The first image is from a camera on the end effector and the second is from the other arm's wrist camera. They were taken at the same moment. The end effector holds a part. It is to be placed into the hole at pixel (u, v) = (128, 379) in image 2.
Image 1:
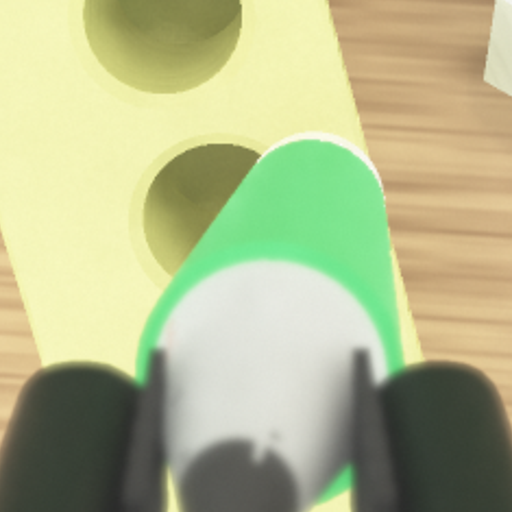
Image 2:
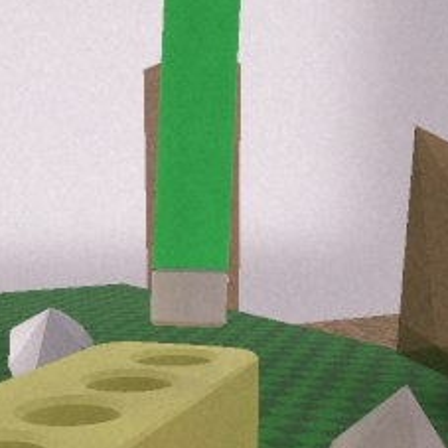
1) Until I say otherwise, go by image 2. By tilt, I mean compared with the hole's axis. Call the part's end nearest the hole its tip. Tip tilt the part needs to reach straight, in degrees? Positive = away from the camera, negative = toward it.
+9°
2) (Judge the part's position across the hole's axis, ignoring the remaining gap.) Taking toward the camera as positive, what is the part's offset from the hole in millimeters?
2 mm
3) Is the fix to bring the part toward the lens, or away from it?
Away from the lens, 2 mm.
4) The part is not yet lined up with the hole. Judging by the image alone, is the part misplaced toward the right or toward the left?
Toward the right
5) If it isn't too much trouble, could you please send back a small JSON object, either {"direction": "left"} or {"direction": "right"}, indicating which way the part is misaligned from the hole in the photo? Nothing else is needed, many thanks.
{"direction": "right"}
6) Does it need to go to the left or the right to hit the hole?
left
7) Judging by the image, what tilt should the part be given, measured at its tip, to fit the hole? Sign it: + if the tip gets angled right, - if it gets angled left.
3°
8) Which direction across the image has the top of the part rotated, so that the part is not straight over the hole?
Right
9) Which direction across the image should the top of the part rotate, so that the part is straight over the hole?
Left
